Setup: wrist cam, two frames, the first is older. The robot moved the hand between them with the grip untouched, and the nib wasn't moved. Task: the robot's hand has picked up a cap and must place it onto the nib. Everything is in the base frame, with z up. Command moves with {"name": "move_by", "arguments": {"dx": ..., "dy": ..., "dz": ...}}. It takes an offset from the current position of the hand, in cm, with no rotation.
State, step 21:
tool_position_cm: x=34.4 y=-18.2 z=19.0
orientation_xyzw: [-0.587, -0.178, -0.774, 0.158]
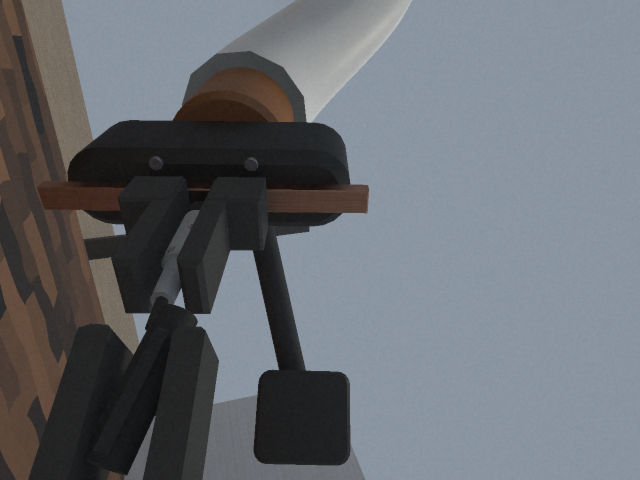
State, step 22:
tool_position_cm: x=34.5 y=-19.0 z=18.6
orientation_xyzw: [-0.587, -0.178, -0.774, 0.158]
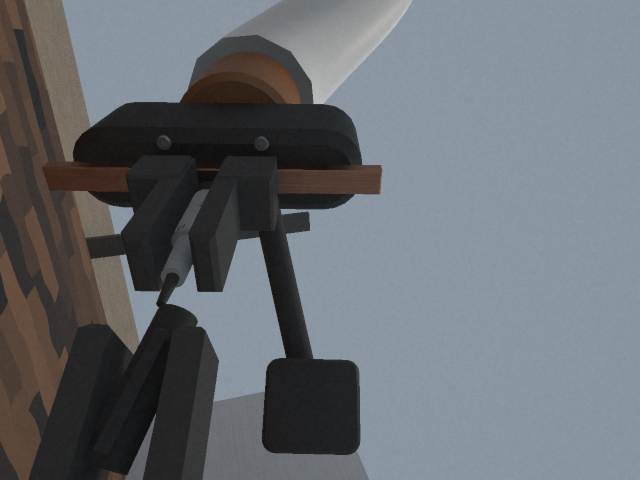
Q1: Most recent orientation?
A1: [-0.587, -0.178, -0.774, 0.158]
